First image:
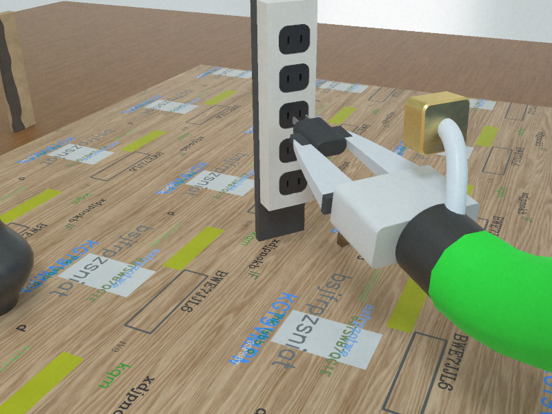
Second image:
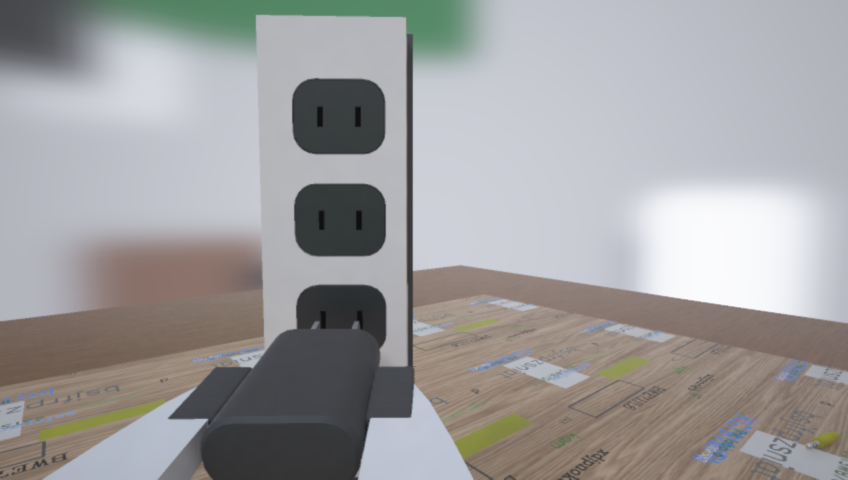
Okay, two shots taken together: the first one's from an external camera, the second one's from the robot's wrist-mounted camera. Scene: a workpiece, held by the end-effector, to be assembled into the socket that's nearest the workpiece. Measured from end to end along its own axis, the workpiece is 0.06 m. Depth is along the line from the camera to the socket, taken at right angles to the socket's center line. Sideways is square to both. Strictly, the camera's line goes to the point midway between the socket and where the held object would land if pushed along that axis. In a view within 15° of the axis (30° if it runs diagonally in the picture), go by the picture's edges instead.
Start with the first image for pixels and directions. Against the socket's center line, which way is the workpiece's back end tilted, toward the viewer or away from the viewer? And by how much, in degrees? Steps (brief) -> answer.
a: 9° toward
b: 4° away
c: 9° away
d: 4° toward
If it were straight, the workpiece would be seen about 34° from end-on
It's seen about 38° from end-on
Its back end leans 38 - 34 = 4° away from the viewer, so its tip points toward the viewer
=> b

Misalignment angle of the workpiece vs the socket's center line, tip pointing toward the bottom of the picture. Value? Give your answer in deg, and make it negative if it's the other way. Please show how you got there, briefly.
Tip at [299, 118]
50 mm back along its center line: [325, 142]
If it were straight, that would be at [326, 136]
The difference has a component of 6.3 px toward the bottom of the picture
At about 1.17 px/mm, that's 6.3 / 1.17 = 5.4 mm
Its back end leans asin(5.4 / 50) = 6° that way, so its tip points toward the top of the picture
=> -6
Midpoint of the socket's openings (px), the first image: [294, 114]
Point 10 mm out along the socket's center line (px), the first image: [299, 118]
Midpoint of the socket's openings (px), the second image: [341, 320]
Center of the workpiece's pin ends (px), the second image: [337, 330]
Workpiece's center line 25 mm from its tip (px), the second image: [320, 367]
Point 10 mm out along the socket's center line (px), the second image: [336, 328]
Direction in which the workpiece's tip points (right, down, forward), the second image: [-0.02, -0.20, 0.98]
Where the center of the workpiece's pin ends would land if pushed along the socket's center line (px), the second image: [342, 322]
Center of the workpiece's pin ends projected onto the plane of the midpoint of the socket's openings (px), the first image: [294, 115]
